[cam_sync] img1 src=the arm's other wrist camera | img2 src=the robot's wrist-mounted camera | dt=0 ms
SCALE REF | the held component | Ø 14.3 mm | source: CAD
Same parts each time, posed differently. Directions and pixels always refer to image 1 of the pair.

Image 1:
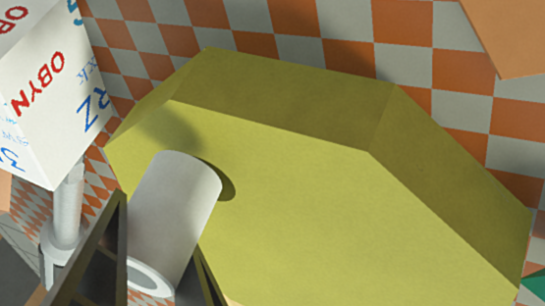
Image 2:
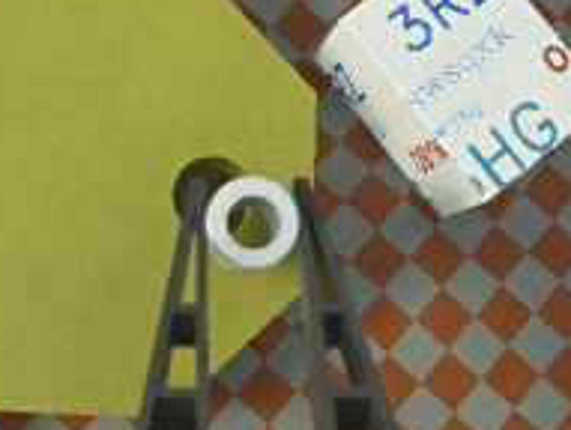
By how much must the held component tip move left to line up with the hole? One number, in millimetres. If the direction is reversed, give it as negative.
-3.3

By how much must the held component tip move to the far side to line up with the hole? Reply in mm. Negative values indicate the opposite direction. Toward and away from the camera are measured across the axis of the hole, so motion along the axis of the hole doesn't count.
8.0

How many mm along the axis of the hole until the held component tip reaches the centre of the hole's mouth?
5.2 mm

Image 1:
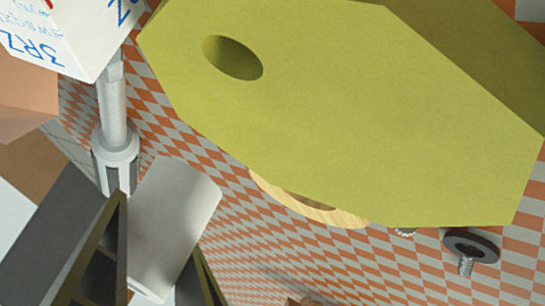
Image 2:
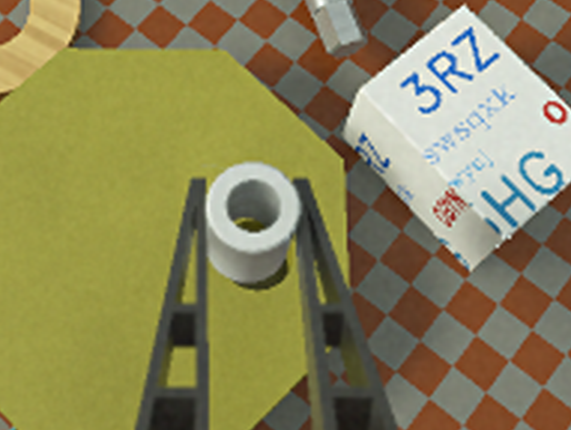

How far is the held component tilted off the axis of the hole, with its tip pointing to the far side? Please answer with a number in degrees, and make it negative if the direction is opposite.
0

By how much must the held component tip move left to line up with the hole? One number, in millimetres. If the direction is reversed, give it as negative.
4.5

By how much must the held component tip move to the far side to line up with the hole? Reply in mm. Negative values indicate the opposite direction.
3.8

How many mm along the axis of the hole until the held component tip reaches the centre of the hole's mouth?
28.8 mm

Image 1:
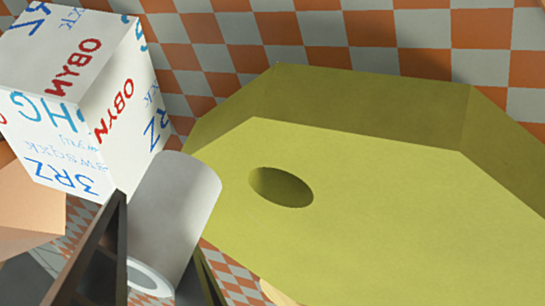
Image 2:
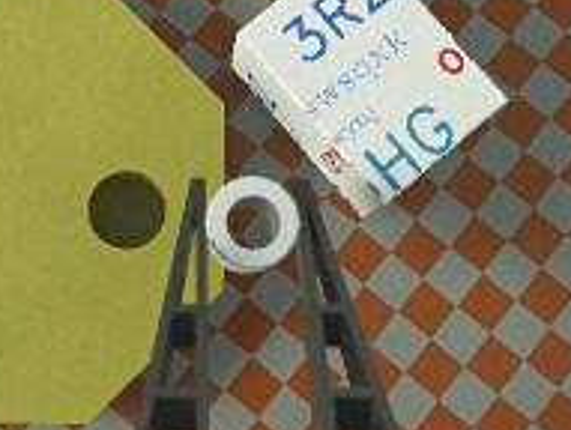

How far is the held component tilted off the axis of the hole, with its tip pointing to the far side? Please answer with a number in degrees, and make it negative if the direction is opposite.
0

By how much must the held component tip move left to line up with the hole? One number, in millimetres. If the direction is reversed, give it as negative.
-18.1

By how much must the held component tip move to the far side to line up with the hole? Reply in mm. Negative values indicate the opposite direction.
12.8

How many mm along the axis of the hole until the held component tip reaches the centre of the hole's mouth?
13.1 mm

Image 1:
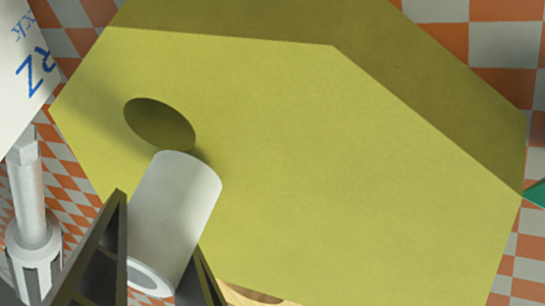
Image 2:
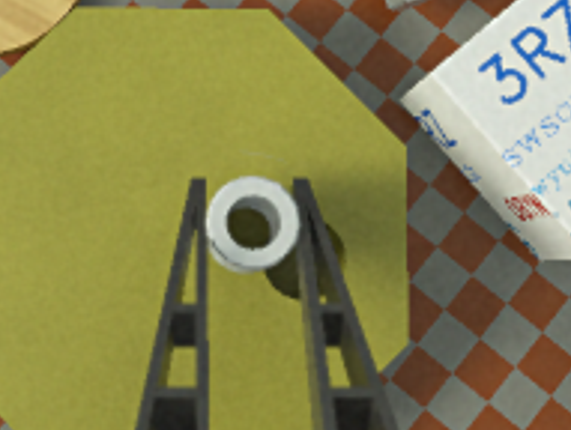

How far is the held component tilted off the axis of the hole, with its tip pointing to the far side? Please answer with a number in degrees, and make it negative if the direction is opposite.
-2

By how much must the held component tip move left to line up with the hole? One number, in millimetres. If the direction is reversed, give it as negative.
8.8

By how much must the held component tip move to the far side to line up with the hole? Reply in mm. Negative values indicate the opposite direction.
-6.8

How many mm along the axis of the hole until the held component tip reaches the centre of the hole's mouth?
2.4 mm
